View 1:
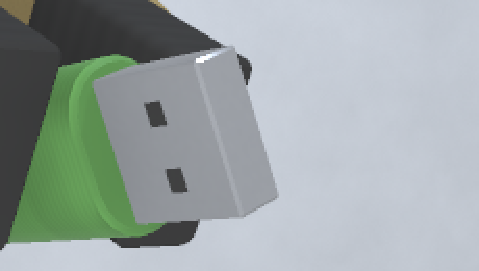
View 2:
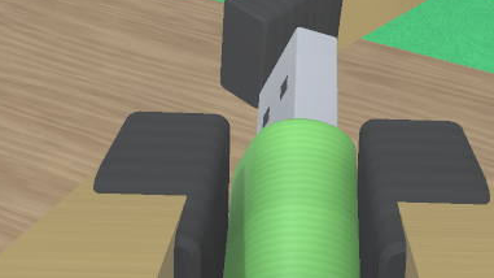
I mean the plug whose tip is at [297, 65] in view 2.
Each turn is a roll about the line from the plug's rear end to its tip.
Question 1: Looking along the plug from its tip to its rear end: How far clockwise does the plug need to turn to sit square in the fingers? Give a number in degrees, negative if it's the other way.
20
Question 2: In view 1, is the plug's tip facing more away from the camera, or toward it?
toward
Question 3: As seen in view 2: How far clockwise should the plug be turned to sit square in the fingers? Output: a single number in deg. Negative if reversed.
-20
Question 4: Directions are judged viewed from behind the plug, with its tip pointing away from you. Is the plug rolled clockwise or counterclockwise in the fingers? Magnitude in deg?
clockwise, 20°
